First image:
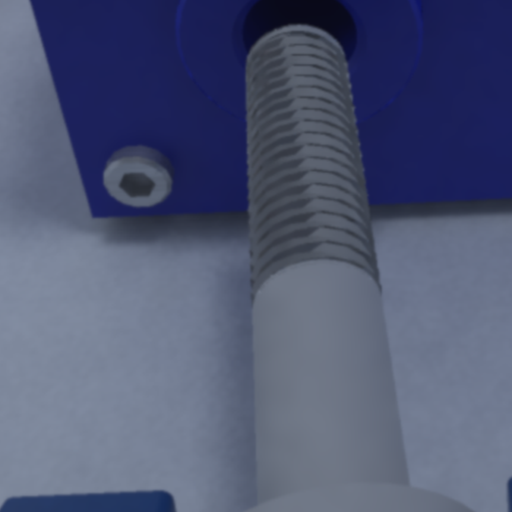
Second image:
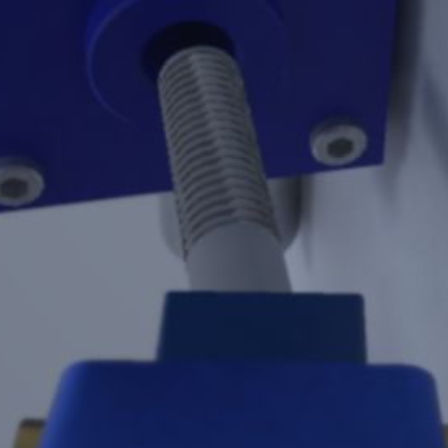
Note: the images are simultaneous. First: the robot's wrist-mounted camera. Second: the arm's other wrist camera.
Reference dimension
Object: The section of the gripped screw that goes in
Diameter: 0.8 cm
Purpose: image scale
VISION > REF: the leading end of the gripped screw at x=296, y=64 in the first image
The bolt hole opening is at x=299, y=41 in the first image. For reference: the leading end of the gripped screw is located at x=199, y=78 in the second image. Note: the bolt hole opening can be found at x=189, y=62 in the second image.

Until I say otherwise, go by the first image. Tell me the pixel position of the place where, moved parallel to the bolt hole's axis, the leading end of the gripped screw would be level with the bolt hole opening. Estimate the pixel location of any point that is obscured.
x=297, y=48

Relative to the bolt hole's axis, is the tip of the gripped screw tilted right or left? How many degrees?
6° left

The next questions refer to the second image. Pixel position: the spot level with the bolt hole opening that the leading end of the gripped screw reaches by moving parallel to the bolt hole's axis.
x=196, y=63

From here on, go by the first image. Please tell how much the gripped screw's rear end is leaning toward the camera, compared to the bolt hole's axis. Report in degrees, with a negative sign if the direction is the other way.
1

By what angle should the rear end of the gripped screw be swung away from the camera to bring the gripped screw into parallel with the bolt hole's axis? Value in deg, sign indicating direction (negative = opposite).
1

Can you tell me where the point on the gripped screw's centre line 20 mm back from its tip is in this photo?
x=312, y=249

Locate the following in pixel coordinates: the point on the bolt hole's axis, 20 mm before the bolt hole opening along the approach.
x=282, y=220

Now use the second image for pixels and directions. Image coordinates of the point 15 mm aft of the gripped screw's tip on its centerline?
x=219, y=180

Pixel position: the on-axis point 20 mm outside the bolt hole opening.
x=216, y=217

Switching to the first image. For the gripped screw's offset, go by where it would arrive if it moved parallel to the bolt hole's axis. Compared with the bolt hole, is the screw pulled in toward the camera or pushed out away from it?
Pushed out

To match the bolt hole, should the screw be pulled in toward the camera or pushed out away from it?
Pulled in
